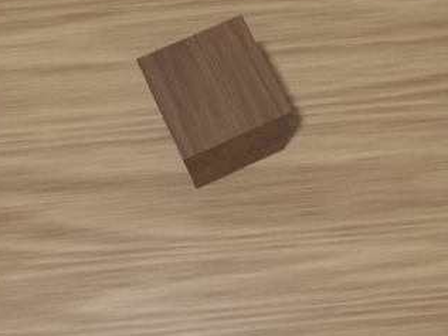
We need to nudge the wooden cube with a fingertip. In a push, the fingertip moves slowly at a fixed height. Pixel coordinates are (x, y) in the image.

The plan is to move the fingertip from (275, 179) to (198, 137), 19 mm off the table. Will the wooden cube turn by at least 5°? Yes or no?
Yes
